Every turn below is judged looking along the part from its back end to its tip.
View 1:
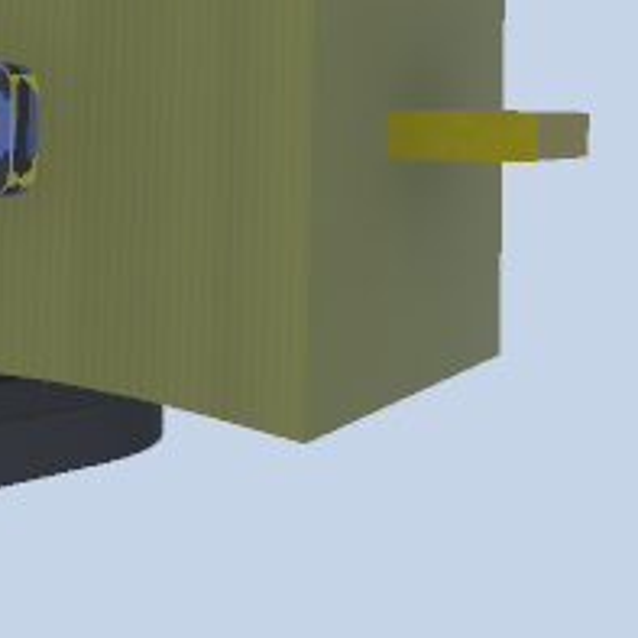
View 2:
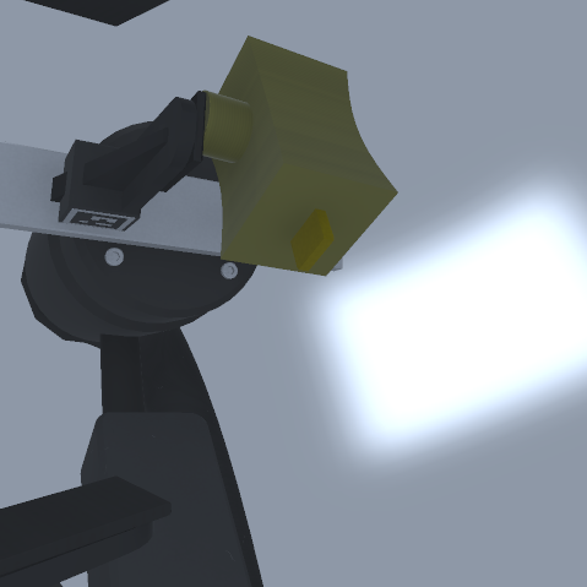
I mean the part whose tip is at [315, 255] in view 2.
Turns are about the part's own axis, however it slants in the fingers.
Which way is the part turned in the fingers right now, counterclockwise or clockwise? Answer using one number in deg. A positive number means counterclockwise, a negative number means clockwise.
2.7
